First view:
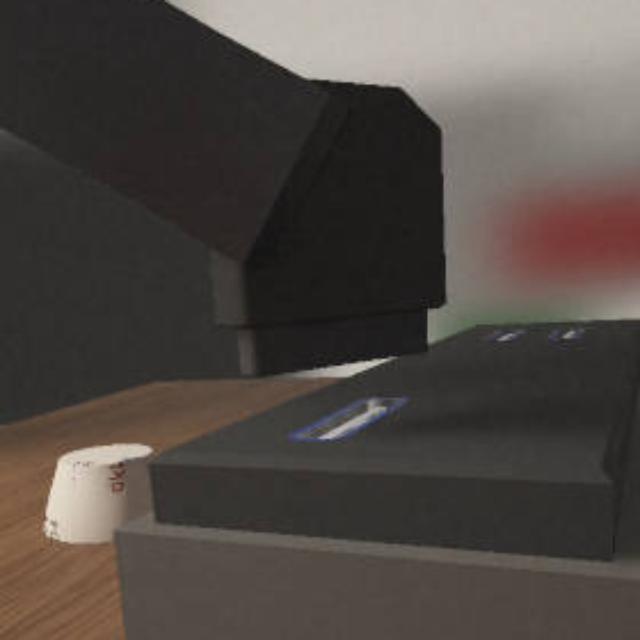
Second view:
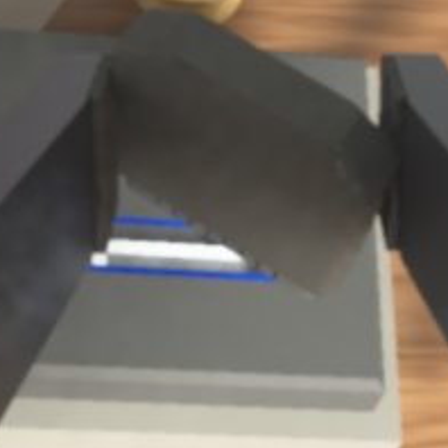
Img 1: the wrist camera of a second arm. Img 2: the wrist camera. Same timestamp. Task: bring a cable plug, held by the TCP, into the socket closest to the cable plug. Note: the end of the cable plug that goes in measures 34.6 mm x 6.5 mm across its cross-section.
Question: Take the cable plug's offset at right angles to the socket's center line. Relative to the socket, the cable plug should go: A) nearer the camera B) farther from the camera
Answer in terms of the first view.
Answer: B
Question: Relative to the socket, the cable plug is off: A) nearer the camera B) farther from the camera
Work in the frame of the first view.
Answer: A
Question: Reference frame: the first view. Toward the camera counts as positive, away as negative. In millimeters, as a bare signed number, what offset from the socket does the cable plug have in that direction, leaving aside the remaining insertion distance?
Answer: 3
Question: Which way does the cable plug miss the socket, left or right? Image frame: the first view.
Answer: left
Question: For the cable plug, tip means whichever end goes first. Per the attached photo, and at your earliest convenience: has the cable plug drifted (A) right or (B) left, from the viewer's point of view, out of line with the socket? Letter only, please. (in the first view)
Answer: B
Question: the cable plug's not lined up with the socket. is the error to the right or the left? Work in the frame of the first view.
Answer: to the left
